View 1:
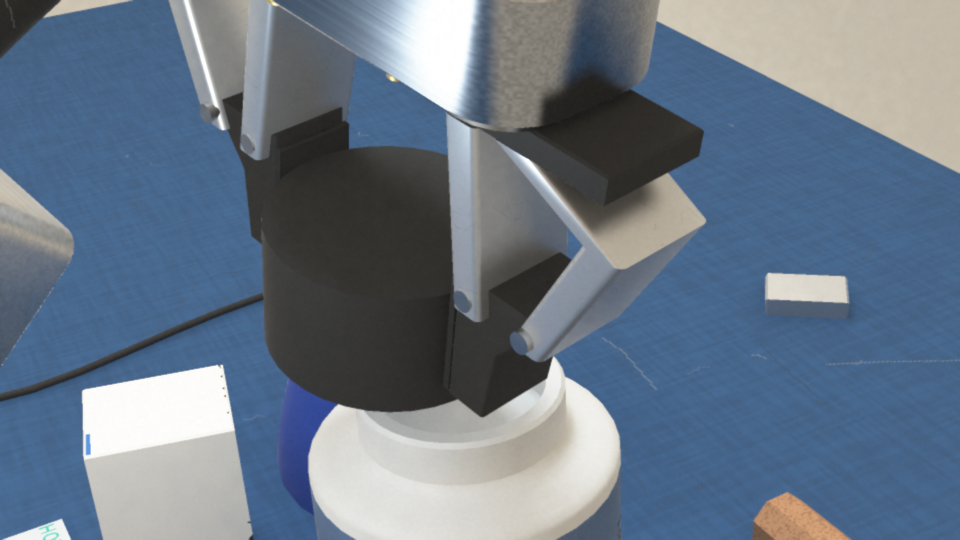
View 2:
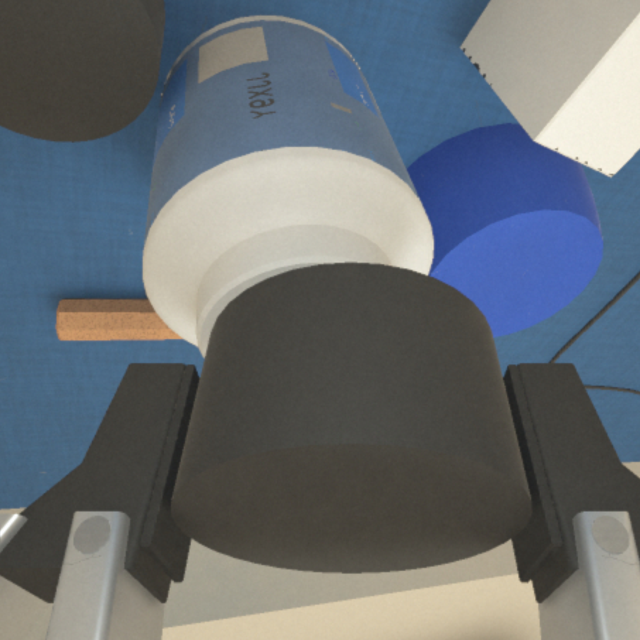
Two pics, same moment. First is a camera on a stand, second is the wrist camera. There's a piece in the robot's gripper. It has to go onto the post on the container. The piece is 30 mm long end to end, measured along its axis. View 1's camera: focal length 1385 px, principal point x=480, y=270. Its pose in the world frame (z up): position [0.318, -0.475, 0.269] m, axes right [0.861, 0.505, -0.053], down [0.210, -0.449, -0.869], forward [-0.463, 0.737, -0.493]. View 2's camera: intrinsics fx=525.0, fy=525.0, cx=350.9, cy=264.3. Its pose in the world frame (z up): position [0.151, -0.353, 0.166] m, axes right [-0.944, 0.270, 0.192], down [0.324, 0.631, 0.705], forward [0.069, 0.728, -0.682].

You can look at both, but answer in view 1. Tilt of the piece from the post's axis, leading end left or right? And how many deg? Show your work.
Leading end at x=387, y=327
20 mm back along its center line: x=391, y=255
If it were straight, that would be at x=379, y=247
The difference has a component of 11.0 px right
At about 4.78 px/mm, that's 11.0 / 4.78 = 2.3 mm
Its tail end leans asin(2.3 / 20) = 7° that way, so its leading end points left
Final answer: left, 7°
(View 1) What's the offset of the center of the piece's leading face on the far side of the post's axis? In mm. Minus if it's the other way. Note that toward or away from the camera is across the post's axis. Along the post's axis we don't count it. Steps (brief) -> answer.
View 1: leading end at x=387, y=327, post at x=459, y=381
View 2: leading end at x=351, y=359, post at x=305, y=333
Let g be the gap along the axis, d the offset away from view 1's camera, and s the offset to the right in view 1
s ≈ -14.7 mm
In view 1 it looks 12.8 mm out along the axis: 0.83 g + 0.56 d + 0.02 s = 12.8
In view 2 it looks 7.9 mm across the axis (right is positive): 0.76 d - 0.66 s = 7.9
Solving: g = 17.4 mm, d = -2.4 mm
Final answer: -2.4
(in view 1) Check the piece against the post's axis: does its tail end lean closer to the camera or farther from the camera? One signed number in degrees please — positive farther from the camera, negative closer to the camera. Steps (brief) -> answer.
If it were straight, the piece would be seen about 58° from end-on
It's seen about 50° from end-on
Its tail end leans 58 - 50 = 8° closer to the camera, so its leading end points farther from the camera
Final answer: -8
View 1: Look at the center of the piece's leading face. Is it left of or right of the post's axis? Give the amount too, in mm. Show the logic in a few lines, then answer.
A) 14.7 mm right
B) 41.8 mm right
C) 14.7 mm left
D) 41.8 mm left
Leading end at x=387, y=327, post at x=459, y=381
Gap along the axis ≈ 17.2 mm
Pushed straight on, it lands at x=394, y=393
Its miss has a component of 65.5 px left
Scale that way ≈ 4.45 px/mm
Offset = 65.5 / 4.45 = 14.7 mm
Final answer: C
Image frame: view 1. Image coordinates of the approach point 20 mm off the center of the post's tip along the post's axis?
x=453, y=305
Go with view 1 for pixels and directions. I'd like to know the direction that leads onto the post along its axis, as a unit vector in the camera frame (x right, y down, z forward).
[0.05, 0.87, 0.49]
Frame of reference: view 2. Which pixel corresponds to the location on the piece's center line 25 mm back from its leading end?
x=351, y=492
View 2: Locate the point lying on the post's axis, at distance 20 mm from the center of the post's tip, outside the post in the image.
x=318, y=412
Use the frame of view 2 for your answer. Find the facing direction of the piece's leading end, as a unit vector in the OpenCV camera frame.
[0.00, -0.71, 0.70]
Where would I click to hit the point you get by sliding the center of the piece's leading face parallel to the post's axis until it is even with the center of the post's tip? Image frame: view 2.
x=335, y=292
